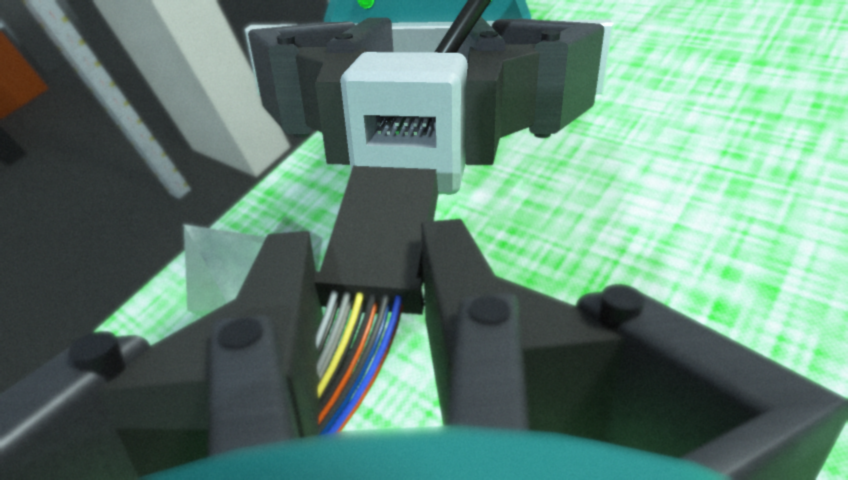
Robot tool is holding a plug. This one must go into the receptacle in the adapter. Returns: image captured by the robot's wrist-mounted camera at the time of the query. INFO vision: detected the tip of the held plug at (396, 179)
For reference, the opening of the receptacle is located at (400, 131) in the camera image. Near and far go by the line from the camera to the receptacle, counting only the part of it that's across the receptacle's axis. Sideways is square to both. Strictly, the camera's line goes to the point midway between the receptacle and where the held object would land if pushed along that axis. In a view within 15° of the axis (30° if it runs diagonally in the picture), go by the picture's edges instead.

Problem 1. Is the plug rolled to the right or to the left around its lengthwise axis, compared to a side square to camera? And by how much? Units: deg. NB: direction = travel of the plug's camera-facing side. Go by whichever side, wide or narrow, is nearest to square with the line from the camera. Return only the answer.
16° left
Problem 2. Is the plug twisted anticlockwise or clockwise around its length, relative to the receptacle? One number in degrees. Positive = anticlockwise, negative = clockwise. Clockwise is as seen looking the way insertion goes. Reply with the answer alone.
0
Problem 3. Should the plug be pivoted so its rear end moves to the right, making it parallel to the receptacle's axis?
No
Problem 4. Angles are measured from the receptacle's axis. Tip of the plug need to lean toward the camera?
No
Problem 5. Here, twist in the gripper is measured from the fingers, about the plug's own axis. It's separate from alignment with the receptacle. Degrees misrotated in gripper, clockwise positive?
-5°
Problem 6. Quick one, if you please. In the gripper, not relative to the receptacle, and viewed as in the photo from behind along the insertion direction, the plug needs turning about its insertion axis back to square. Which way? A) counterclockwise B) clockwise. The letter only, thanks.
B
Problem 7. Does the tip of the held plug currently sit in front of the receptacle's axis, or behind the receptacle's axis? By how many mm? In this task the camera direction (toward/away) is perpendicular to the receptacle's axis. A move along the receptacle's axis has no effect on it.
1.6 mm in front
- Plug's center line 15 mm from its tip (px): (380, 243)
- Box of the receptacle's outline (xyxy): [363, 114, 436, 148]
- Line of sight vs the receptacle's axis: 25°
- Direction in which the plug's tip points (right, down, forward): [0.14, -0.77, 0.62]
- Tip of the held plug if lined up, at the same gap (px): (376, 178)
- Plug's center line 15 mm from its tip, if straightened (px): (378, 222)
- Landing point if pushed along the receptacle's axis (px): (417, 132)
